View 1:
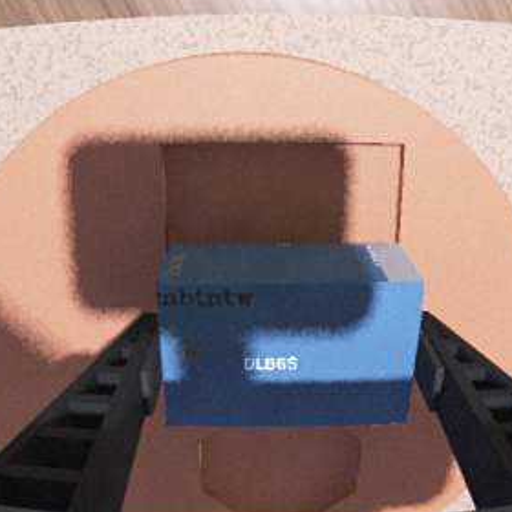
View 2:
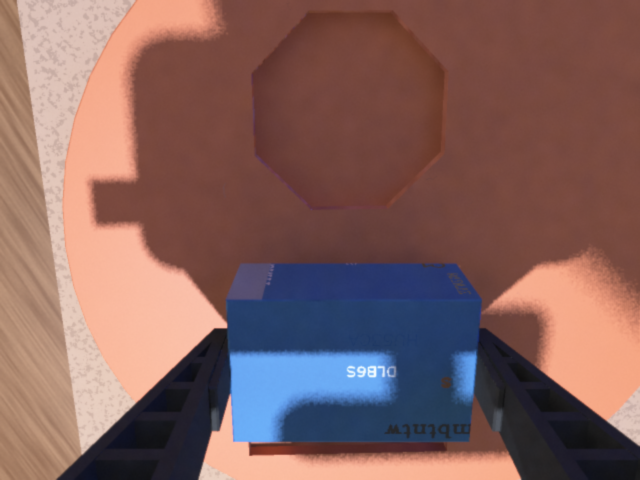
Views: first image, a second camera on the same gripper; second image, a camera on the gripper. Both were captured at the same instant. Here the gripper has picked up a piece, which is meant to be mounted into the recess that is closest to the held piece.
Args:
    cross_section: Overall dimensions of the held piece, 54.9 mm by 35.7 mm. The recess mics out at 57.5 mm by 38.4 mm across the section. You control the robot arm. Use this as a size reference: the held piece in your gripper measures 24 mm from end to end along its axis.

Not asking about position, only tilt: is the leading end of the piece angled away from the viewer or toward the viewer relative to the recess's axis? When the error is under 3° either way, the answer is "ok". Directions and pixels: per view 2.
ok
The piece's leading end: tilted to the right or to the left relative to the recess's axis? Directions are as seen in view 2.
Right
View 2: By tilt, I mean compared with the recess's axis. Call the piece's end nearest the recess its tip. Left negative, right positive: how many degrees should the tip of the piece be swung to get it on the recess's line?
-2°
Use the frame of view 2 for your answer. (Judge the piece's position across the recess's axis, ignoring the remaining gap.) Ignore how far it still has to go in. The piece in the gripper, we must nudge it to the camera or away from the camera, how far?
Away from the camera, 22.3 mm.
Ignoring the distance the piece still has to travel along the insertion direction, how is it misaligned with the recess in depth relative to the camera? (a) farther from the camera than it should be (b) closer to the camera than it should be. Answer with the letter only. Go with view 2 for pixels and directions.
b
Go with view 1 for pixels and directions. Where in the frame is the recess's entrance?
(282,221)
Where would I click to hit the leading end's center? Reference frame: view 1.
(285,311)
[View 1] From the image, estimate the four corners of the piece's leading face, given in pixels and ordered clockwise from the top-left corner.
(171,243), (399,243), (387,370), (178,372)
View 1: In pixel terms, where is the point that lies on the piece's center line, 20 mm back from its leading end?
(289,350)
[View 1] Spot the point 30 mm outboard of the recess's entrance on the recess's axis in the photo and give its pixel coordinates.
(285,268)
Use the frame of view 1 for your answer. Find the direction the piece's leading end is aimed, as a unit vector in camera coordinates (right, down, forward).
[0.00, -0.29, 0.96]
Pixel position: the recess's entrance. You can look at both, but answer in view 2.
(348,394)
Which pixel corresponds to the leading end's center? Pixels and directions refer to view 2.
(347,326)
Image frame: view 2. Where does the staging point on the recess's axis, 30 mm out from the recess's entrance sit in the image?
(358,464)
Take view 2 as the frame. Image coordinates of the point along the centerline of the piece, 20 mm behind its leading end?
(351,364)
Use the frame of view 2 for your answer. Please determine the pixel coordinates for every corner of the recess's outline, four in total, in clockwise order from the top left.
(243,334), (454,330), (446,451), (249,455)
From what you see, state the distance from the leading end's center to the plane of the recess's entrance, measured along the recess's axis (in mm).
3.6 mm
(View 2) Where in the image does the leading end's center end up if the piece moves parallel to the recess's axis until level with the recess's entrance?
(346,321)
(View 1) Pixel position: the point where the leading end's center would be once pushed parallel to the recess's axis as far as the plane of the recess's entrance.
(285,305)
